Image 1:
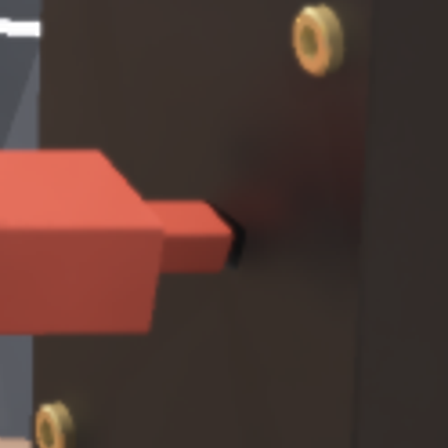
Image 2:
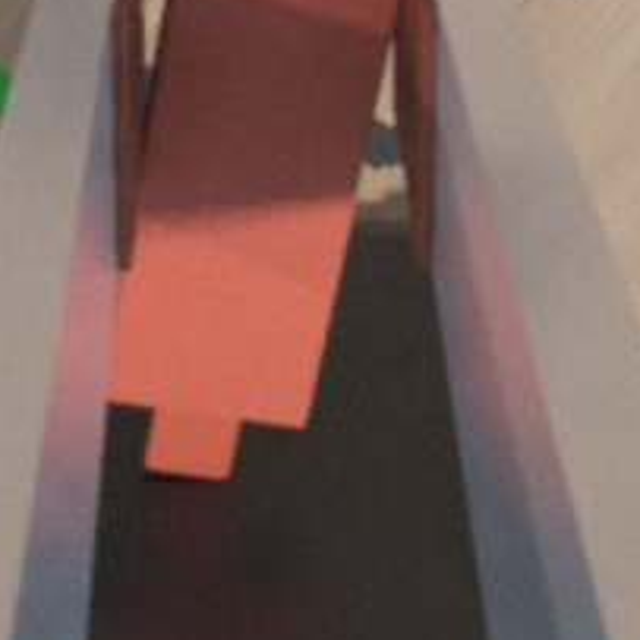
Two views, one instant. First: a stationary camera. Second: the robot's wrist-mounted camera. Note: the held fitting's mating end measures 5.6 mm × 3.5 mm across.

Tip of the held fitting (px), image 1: (215, 239)
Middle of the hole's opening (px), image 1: (223, 237)
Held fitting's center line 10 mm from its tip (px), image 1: (79, 240)
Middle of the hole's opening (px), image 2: (186, 465)
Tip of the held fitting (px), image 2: (186, 455)
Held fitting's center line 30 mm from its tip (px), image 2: (264, 69)
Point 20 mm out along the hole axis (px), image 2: (193, 189)
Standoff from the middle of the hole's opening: 0.7 mm
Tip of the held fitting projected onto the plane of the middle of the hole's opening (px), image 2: (186, 465)
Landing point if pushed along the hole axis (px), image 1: (224, 238)

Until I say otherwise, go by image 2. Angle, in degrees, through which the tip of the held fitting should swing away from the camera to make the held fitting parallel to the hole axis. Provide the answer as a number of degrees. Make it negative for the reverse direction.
-7

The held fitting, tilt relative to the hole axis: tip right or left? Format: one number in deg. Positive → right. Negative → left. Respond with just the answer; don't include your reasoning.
-8

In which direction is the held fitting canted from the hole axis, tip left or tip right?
Left

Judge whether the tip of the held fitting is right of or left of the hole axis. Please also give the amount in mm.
0.0 mm

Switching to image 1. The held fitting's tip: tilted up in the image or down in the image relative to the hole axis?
Down
